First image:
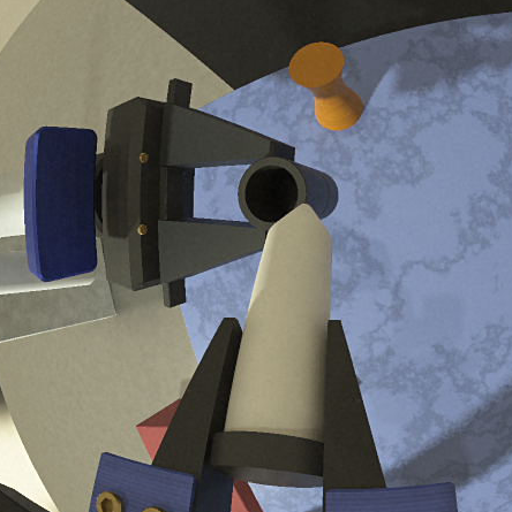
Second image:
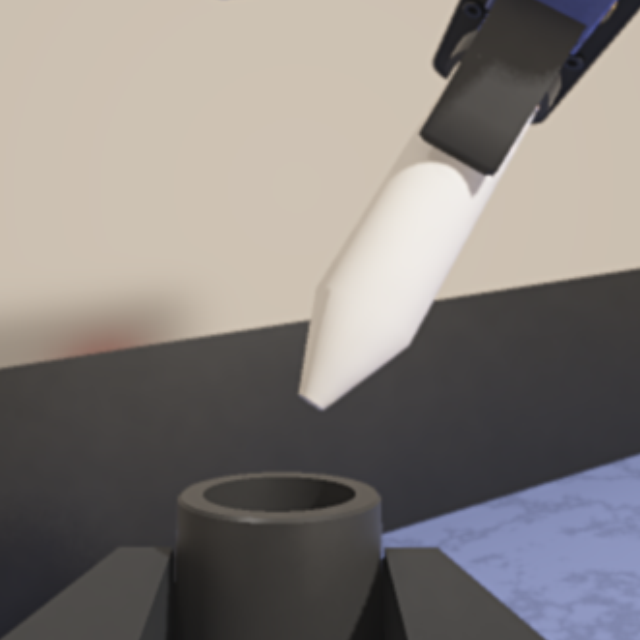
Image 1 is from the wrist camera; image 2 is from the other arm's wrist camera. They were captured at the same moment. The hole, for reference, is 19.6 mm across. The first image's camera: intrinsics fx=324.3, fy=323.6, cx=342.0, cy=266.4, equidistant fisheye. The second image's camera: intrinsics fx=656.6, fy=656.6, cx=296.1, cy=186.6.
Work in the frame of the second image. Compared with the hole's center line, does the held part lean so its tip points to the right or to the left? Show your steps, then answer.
Tip at [311, 402]
30 mm back along its center line: [402, 245]
If it were straight, that would be at [310, 210]
The difference has a component of 95.0 px to the right
At about 5.98 px/mm, that's 95.0 / 5.98 = 15.9 mm
Its tail end leans asin(15.9 / 30) = 32° that way, so its tip points to the left
Final answer: Left
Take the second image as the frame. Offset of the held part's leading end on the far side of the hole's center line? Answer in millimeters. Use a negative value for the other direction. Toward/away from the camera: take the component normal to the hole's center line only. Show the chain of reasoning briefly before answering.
The second image: tip at [311, 402], hole at [279, 492]
The first image: tip at [304, 209], hole at [270, 193]
Let g be the gap along the axis, d the offset away from the second image's camera, and s the offset to the right in the second image
s ≈ 4.4 mm
In the second image it looks 12.5 mm out along the axis: 0.98 g + 0.21 d - 0.01 s = 12.5
In the first image it looks -10.3 mm out along the axis: 0.38 g - 0.92 d = -10.3
Solving: g = 9.6 mm, d = 15.1 mm
Final answer: 15.1
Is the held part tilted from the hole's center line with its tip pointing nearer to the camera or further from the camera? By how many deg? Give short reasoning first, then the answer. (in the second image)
If it were straight, the held part would be seen about 85° from end-on
It's seen about 96° from end-on
Its tail end leans 96 - 85 = 11° further from the camera, so its tip points nearer to the camera
Final answer: Nearer, 11°
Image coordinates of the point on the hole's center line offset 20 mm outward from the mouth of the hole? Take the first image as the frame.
[243, 193]
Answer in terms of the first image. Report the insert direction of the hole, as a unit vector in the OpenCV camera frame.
[0.17, -0.20, 0.96]
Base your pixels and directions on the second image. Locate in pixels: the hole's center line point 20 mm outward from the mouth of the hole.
[280, 332]
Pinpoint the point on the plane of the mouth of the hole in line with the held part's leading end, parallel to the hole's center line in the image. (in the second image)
[311, 469]
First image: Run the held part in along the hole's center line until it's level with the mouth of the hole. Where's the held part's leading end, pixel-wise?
[313, 208]
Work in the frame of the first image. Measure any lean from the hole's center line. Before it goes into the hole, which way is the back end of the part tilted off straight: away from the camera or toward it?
The back end is tilted 10° toward the camera.
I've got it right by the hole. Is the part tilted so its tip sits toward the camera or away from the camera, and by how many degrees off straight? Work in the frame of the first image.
Tip away from the camera, 10°
